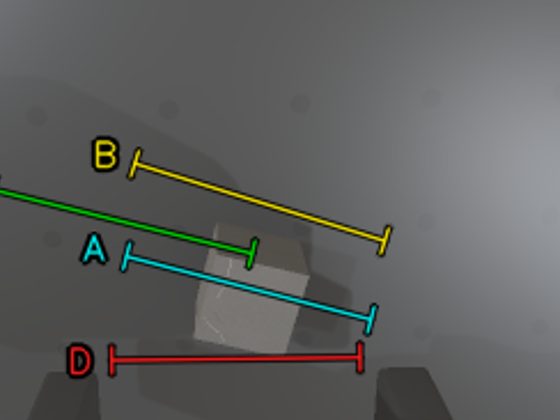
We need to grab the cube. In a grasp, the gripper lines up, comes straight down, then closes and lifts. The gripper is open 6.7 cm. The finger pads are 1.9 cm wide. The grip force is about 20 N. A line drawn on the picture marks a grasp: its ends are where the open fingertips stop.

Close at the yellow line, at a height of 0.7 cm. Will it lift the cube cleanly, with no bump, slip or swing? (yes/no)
no
